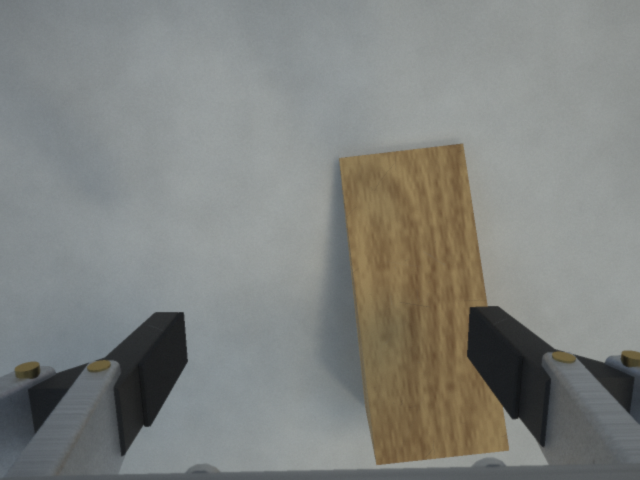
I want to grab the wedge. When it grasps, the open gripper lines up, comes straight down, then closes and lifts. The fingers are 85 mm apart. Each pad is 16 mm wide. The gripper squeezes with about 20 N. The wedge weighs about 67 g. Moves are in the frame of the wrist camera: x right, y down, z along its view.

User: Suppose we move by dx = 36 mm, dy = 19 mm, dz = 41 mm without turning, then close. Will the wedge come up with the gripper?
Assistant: Yes.

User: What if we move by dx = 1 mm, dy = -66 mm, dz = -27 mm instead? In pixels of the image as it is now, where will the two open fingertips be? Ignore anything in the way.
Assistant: (158, 88) and (507, 84)
